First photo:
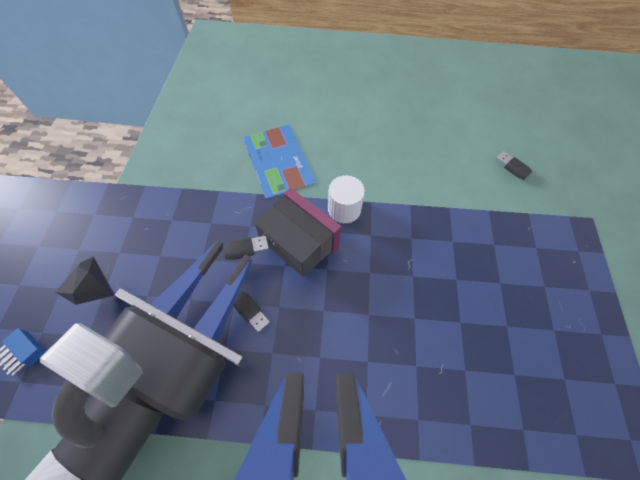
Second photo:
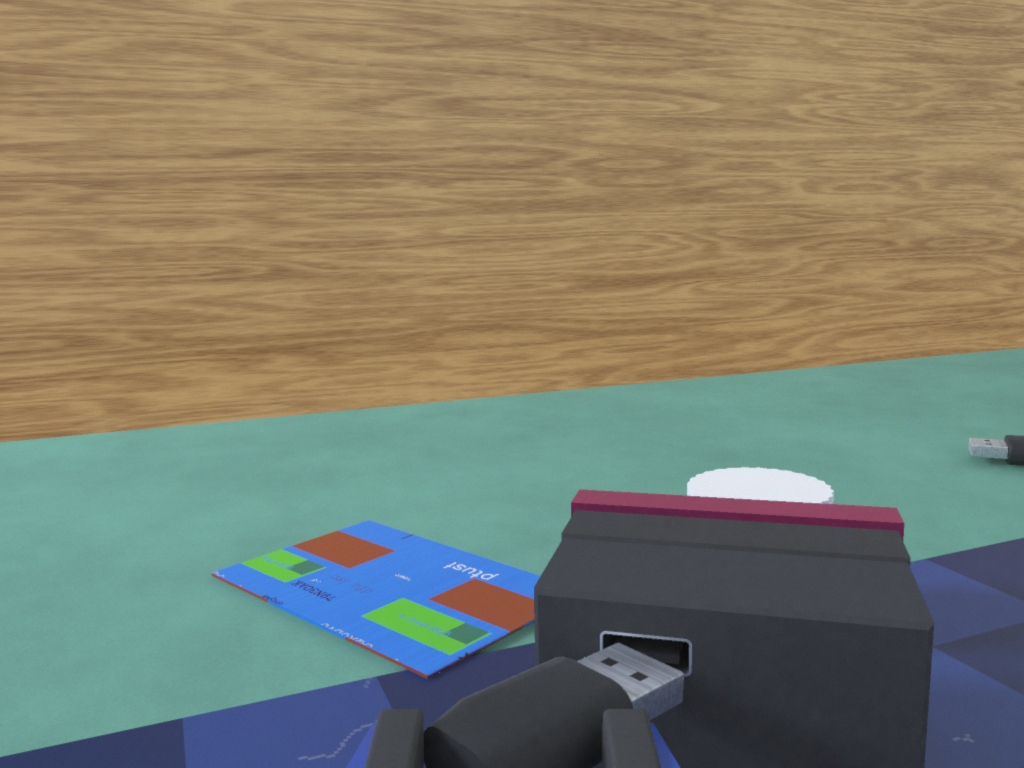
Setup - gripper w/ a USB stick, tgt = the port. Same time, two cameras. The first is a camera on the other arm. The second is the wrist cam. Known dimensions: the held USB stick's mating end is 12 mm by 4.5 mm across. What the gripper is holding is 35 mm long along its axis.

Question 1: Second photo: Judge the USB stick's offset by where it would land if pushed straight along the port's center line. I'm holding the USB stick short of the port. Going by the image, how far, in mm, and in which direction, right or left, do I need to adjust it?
1.2 mm, left
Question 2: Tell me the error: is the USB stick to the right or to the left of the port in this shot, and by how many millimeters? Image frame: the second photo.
To the right, 1.2 millimeters
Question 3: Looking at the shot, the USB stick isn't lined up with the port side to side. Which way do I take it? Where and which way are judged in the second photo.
Left
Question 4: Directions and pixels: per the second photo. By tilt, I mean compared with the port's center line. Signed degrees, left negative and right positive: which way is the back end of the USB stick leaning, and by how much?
-32.4°
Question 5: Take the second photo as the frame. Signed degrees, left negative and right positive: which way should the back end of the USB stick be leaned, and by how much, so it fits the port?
+32.4°
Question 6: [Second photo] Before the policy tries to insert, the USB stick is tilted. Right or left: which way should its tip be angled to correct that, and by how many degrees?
Left, 32.4 degrees
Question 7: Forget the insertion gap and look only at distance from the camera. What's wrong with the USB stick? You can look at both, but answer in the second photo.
Too far from the camera.
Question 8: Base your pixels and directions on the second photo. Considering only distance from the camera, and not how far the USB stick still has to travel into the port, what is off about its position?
It is too far from the camera
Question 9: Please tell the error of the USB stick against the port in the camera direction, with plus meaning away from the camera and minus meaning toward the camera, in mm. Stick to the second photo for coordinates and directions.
+0.7 mm
